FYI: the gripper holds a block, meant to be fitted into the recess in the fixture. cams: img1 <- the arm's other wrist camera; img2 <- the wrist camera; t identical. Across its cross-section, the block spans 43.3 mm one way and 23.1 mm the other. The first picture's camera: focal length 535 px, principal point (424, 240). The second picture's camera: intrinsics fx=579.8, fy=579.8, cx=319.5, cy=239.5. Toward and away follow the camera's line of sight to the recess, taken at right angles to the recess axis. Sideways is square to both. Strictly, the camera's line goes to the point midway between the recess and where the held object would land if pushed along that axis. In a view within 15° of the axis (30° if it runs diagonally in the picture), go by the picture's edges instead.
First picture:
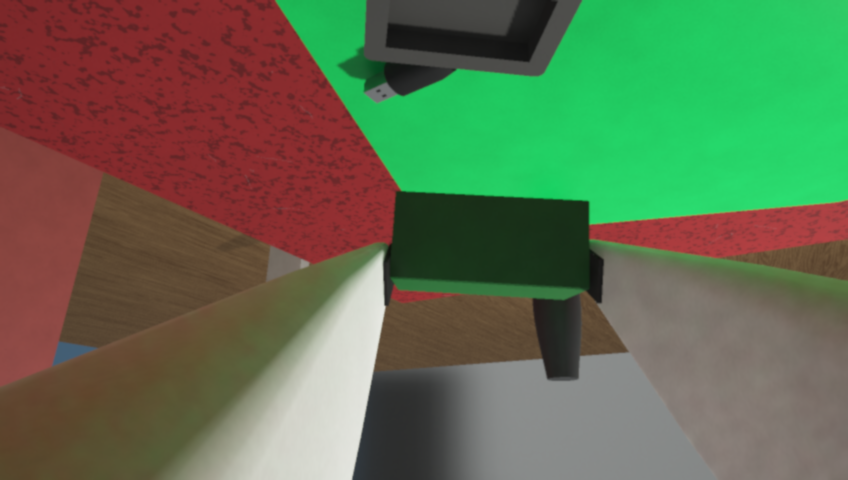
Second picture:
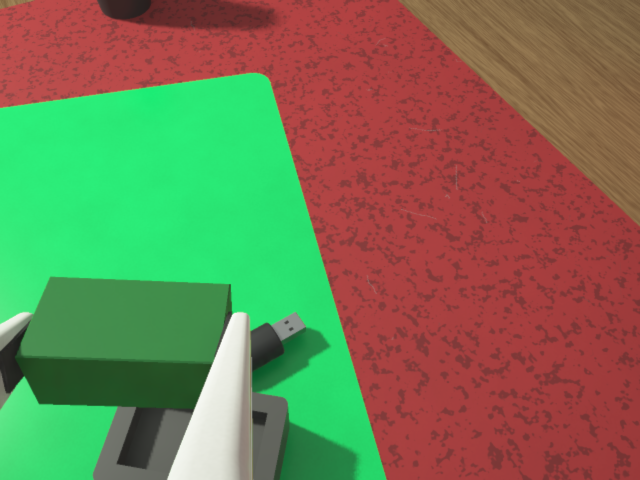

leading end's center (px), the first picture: (487, 208)
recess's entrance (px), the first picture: (466, 25)
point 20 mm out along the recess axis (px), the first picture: (468, 83)
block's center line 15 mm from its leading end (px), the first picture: (485, 269)
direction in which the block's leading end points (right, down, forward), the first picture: [0.06, -0.98, 0.20]
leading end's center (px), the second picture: (142, 366)
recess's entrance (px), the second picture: (194, 437)
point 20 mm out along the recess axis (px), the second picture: (183, 417)
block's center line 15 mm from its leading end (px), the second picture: (133, 330)
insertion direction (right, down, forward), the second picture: [-0.02, 0.58, 0.81]
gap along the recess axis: 57.1 mm
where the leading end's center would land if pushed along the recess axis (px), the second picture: (182, 435)
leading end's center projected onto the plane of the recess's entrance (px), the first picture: (480, 27)

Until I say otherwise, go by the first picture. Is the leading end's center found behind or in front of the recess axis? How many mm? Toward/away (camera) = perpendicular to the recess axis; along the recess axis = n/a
1.0 mm behind

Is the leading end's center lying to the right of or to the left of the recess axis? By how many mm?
3.9 mm right

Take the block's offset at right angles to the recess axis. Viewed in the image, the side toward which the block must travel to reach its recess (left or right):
Left

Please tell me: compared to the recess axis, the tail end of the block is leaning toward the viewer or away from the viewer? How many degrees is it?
10° away

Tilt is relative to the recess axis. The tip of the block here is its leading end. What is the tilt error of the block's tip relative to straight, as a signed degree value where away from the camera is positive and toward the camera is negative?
-10°

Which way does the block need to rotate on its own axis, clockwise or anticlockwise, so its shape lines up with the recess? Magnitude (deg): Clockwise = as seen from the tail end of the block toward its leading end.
9° clockwise

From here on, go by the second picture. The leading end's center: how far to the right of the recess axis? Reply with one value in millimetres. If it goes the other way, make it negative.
-2.9

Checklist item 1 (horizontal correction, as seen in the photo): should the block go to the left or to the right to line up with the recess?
Right
